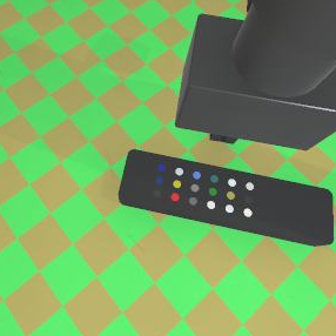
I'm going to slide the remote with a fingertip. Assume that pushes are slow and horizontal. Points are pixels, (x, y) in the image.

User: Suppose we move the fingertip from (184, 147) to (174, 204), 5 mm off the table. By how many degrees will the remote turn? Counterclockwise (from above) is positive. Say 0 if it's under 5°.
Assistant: 25
